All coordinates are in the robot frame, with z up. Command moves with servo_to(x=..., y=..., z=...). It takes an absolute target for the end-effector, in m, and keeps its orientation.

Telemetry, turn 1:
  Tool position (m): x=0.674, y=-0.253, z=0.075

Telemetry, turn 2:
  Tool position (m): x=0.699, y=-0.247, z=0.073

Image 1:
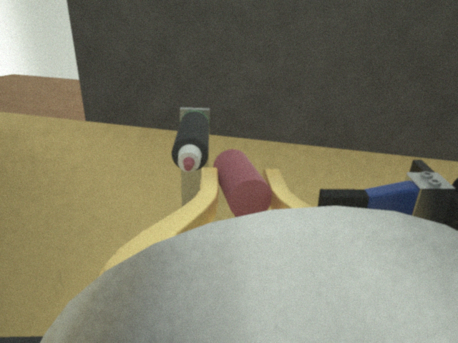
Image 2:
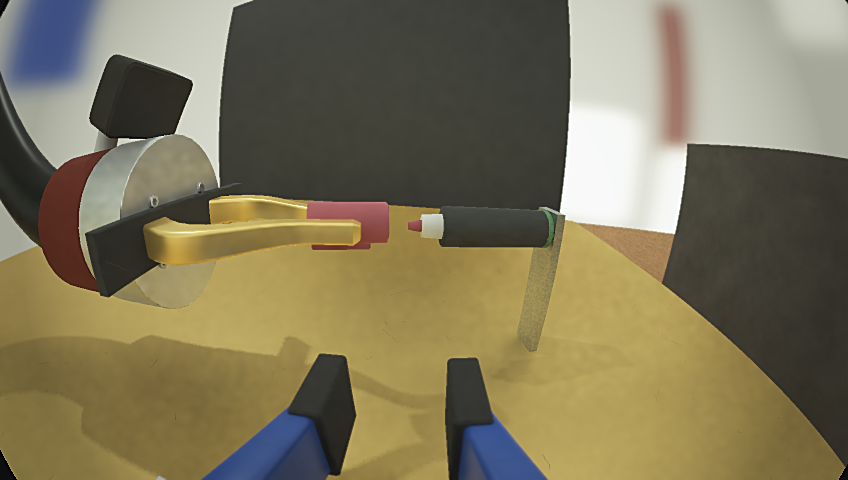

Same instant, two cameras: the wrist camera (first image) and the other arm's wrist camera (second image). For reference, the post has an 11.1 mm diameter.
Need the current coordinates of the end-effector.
x=0.699, y=-0.247, z=0.073
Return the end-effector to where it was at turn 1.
servo_to(x=0.674, y=-0.253, z=0.075)
